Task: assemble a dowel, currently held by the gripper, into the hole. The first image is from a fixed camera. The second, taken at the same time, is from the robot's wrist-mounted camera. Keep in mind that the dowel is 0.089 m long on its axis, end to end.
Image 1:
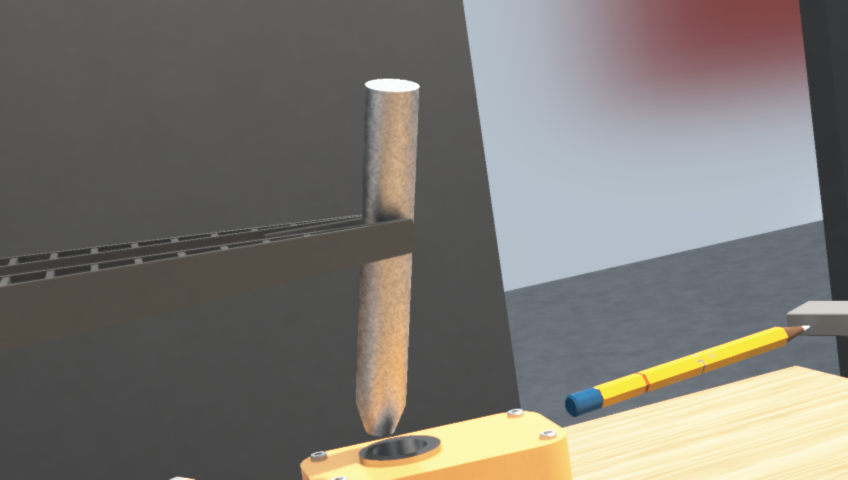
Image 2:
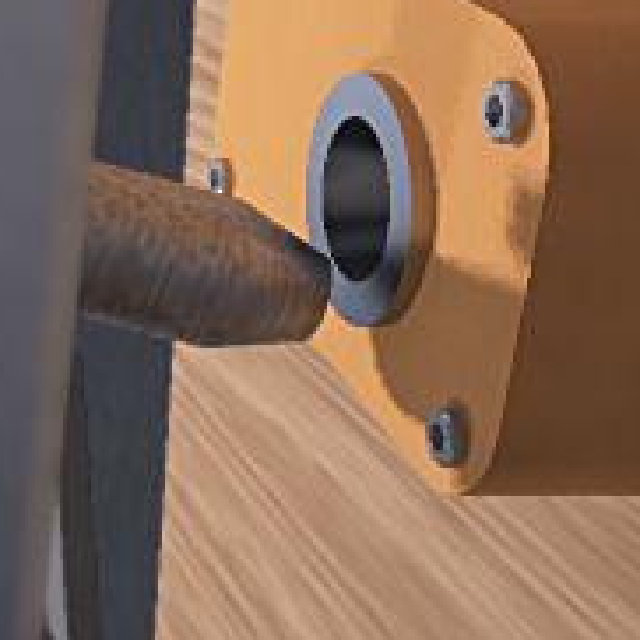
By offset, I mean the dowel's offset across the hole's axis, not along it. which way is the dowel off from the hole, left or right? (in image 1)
left

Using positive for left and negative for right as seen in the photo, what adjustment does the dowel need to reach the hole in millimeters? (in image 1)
-4 mm

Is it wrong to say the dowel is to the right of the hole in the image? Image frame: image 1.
Yes

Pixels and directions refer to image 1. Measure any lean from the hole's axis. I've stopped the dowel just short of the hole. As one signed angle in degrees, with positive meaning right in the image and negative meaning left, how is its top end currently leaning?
10.0°

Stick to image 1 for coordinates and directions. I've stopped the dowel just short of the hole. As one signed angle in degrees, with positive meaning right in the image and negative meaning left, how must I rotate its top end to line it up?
-10.0°

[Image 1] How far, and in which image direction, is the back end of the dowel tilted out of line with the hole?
10.0° to the right

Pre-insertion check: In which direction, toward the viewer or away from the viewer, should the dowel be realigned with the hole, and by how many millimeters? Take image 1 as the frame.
Toward the viewer, 7 mm

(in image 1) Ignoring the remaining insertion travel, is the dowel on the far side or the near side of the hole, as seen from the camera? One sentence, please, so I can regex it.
It is on the far side.

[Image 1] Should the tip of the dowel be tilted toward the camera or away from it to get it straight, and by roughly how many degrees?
Toward the camera, 11.6°
